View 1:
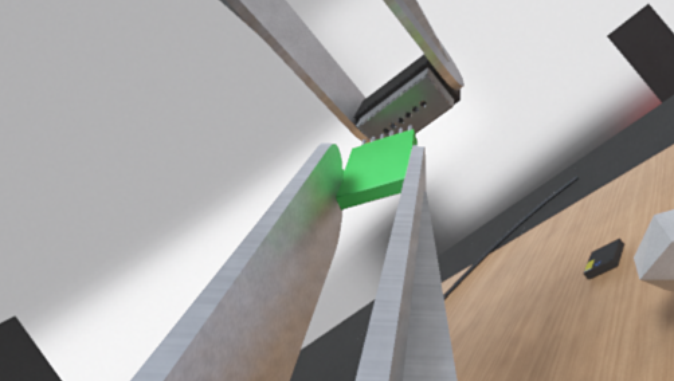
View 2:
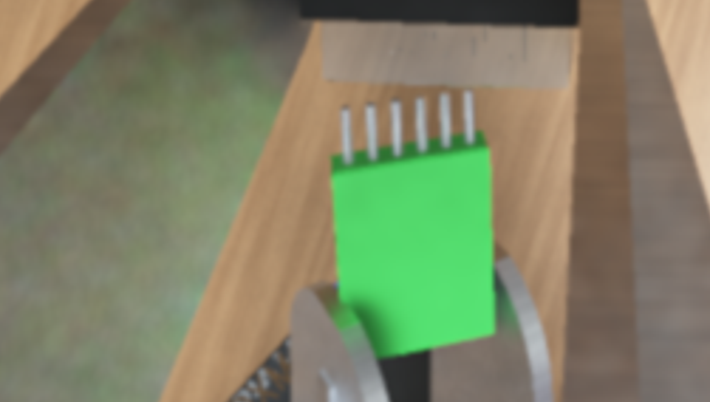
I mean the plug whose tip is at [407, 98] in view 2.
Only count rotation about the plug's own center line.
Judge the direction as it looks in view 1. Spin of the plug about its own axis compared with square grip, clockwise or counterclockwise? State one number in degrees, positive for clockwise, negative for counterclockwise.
-19
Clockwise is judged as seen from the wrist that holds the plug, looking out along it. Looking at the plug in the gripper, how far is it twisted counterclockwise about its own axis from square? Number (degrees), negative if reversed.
19
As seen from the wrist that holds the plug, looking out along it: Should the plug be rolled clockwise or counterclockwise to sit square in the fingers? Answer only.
Clockwise
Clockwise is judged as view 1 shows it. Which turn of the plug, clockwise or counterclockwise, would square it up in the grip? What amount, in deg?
19° clockwise
